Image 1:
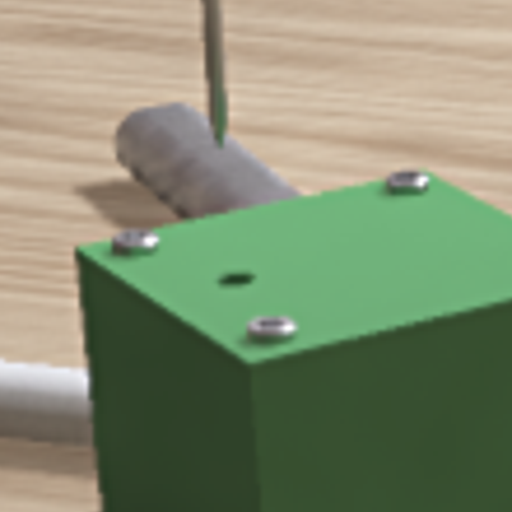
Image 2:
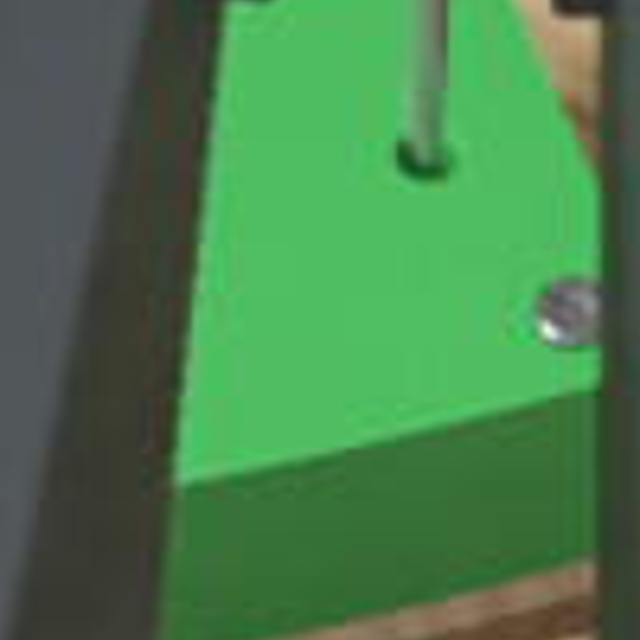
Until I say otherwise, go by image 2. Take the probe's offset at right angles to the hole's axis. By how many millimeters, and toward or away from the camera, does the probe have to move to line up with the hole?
9.2 mm away from the camera.
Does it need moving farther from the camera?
Yes.
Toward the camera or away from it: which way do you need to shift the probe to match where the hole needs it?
Away
